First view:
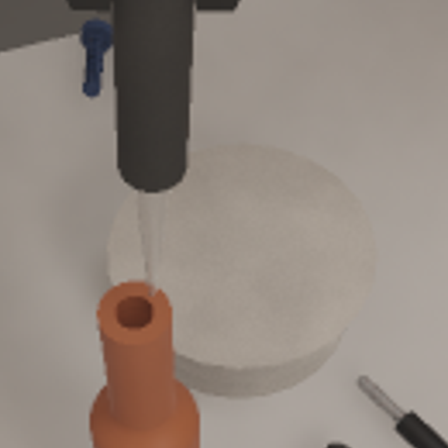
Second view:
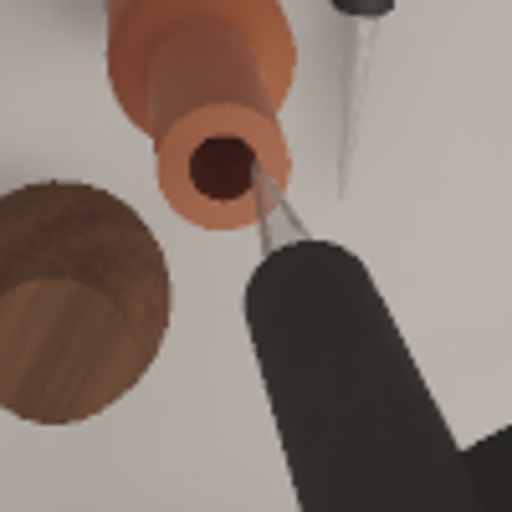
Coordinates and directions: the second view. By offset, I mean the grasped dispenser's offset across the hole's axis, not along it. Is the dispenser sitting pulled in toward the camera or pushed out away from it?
Pulled in toward the camera, 1.2 mm.
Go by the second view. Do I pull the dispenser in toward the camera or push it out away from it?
Push it out away from the camera, 1.2 mm.
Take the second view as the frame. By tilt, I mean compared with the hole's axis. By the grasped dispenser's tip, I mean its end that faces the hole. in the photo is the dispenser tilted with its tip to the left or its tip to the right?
left
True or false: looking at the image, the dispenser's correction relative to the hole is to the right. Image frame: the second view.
False
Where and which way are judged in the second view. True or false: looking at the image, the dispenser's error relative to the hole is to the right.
True
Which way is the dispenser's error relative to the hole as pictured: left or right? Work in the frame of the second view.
Right
